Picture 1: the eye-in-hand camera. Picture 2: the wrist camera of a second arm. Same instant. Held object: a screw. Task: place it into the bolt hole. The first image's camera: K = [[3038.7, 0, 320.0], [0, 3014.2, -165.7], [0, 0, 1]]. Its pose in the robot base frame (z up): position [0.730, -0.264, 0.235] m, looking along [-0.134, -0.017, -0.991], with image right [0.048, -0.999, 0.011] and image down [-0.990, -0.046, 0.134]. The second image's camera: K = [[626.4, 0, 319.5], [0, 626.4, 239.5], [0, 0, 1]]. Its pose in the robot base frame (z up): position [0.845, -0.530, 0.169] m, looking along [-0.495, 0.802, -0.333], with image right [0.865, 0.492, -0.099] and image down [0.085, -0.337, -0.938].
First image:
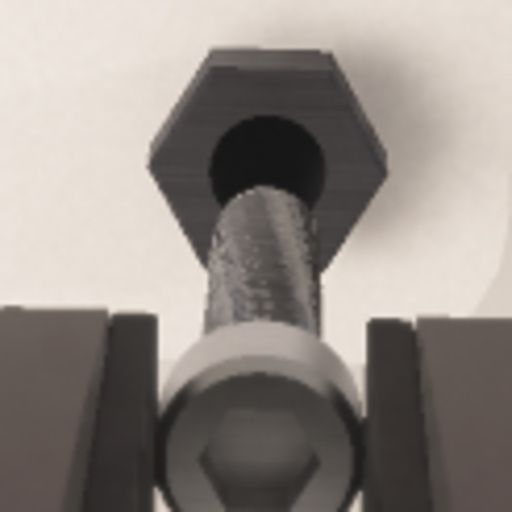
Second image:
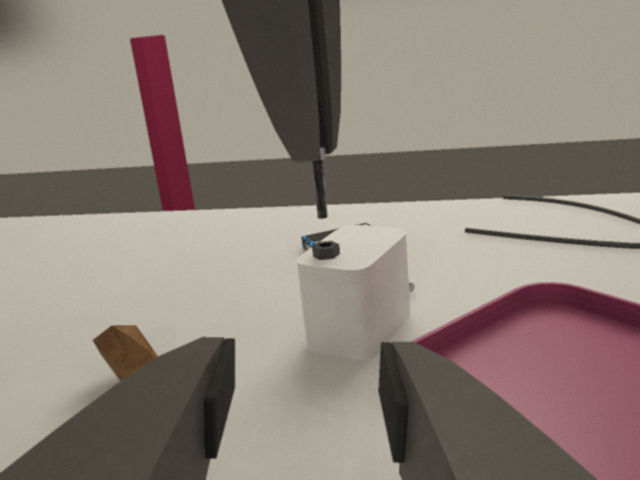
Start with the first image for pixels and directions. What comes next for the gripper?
It's lined up and straight, so slide it straight in.
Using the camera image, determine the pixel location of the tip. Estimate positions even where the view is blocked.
(265, 237)
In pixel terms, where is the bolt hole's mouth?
(267, 172)
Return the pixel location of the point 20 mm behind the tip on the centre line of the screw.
(262, 345)
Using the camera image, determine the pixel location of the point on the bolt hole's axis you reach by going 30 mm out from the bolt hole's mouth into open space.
(263, 316)
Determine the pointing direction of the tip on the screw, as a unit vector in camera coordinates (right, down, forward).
[-0.01, -0.13, 0.99]
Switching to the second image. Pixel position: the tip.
(322, 217)
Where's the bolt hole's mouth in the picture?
(325, 244)
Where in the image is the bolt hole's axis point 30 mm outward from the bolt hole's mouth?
(319, 189)
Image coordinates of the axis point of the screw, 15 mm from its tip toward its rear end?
(319, 189)
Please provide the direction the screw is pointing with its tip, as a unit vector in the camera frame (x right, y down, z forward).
[0.10, 0.94, 0.33]
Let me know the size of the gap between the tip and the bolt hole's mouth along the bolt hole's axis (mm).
15.0
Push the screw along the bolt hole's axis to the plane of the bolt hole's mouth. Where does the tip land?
(325, 244)
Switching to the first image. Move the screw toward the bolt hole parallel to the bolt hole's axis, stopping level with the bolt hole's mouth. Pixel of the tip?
(267, 171)
